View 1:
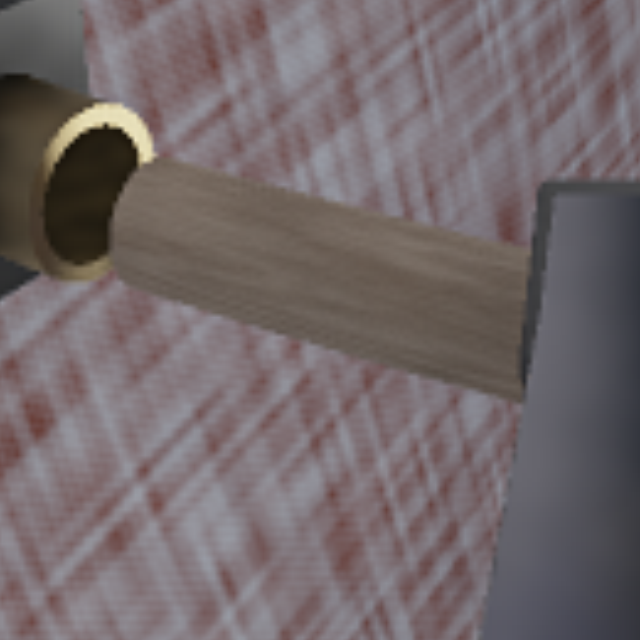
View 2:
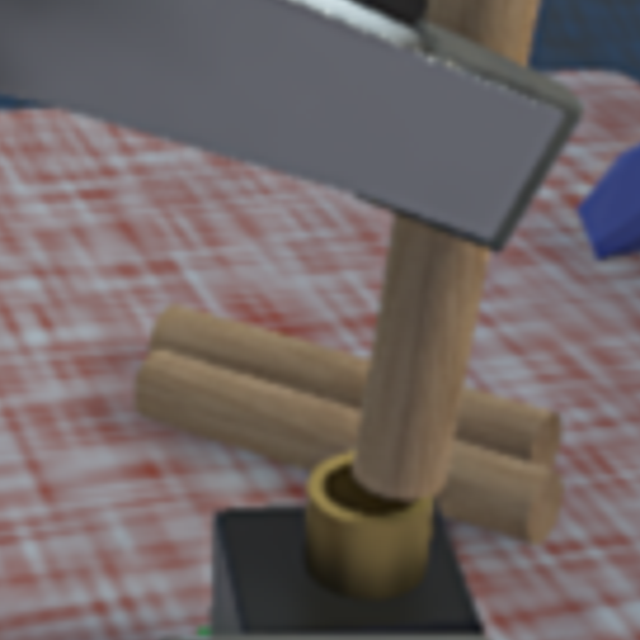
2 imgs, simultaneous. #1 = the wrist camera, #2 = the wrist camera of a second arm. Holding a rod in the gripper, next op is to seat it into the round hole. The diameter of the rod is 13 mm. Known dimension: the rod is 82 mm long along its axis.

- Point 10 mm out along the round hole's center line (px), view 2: [375, 427]
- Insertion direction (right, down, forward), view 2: [-0.07, 0.82, 0.57]
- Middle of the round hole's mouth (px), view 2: [371, 487]
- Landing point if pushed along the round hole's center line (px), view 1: [118, 210]
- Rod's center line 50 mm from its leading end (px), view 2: [459, 134]
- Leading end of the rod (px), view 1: [151, 223]
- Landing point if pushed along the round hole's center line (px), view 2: [396, 499]
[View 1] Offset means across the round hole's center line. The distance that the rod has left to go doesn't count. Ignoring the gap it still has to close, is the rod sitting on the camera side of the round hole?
No
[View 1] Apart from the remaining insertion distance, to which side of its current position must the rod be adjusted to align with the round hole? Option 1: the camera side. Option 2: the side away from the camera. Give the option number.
1
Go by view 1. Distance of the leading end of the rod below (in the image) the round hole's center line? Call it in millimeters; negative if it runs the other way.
0.6
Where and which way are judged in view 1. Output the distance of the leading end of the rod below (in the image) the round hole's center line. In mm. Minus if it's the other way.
0.6
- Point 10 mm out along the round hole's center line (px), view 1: [172, 224]
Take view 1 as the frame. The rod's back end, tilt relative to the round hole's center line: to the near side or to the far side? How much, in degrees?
Far side, 3 degrees
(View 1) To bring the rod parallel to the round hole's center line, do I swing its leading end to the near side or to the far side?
Far side
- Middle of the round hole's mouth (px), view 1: [93, 195]
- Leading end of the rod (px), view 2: [399, 472]
